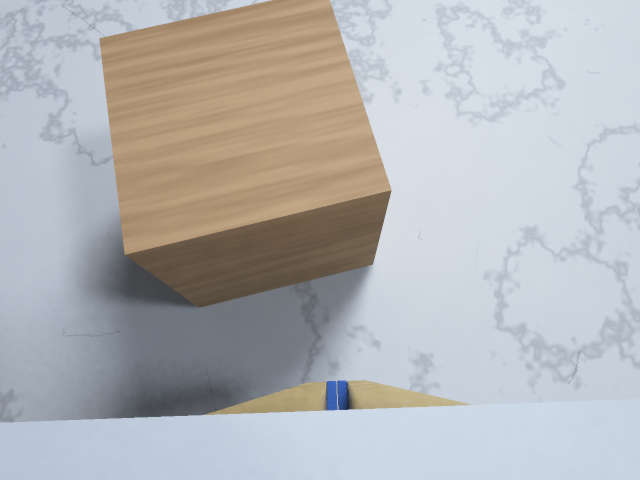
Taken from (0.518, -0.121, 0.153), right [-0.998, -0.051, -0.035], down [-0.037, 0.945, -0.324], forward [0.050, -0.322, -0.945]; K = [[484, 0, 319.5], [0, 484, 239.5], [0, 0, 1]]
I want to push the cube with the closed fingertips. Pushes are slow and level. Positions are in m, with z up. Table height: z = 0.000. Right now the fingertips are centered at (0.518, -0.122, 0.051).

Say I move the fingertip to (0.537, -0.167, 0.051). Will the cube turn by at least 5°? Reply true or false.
false

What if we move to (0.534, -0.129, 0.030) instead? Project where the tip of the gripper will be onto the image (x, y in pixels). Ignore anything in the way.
(272, 367)

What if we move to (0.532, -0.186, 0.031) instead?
(296, 159)
